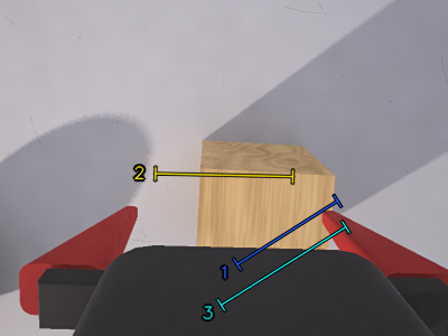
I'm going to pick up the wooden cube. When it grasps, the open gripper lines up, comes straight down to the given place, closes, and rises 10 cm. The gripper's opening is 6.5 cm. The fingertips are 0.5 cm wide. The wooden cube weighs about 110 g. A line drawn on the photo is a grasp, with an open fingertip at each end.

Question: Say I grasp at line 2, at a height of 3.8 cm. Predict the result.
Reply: A finger hits the wooden cube on the way in.
